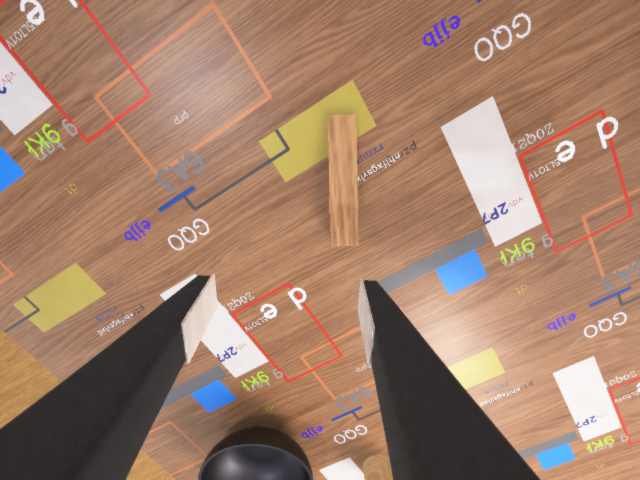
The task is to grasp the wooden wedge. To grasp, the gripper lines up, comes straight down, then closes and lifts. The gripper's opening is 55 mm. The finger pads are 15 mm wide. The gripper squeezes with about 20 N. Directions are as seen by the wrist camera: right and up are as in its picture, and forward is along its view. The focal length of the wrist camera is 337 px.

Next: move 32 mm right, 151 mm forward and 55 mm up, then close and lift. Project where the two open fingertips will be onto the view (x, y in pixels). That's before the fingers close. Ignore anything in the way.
(310, 196) and (375, 198)

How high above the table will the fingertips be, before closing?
7 mm

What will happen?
It's held firmly, and lifts cleanly.

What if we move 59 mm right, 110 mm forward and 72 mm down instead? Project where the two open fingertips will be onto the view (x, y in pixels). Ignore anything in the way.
(346, 368) and (423, 370)

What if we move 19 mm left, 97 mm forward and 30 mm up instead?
(232, 223) and (314, 226)

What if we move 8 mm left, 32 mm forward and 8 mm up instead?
(220, 263) and (335, 266)

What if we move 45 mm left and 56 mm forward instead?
(165, 275) and (265, 278)
